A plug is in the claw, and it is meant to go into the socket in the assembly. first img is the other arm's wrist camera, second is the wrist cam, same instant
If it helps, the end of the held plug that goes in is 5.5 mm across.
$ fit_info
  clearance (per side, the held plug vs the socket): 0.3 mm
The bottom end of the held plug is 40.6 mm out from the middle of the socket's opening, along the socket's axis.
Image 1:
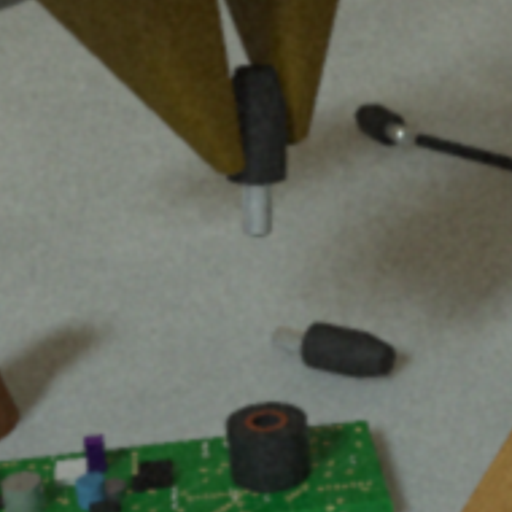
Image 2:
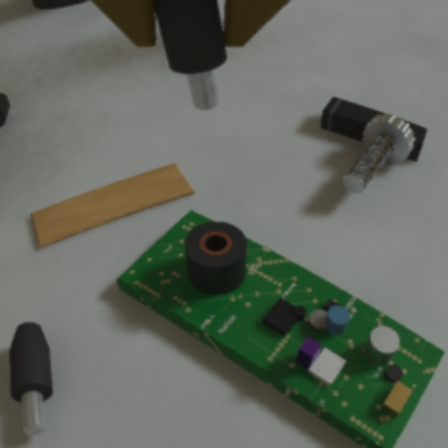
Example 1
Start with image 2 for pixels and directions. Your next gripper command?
Swing the plug's rear end 6° to the right, pivoting on its bottom. Move the plug 0.23 cm nearer to the camera. Then push it straight in.
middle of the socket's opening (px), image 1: (266, 420)
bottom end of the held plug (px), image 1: (257, 234)
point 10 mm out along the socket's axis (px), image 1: (262, 376)
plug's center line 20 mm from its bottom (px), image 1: (255, 130)
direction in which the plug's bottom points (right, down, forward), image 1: [0.01, 0.93, 0.36]
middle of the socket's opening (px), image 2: (215, 243)
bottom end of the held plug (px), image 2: (206, 105)
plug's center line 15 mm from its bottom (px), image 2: (194, 43)
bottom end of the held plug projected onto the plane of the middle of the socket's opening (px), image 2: (214, 237)
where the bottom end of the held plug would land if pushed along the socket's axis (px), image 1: (274, 423)
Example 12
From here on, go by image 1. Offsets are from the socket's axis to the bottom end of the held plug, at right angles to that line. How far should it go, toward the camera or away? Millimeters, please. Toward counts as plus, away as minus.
-1.6 mm
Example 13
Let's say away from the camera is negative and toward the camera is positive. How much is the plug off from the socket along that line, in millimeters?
+1.6 mm
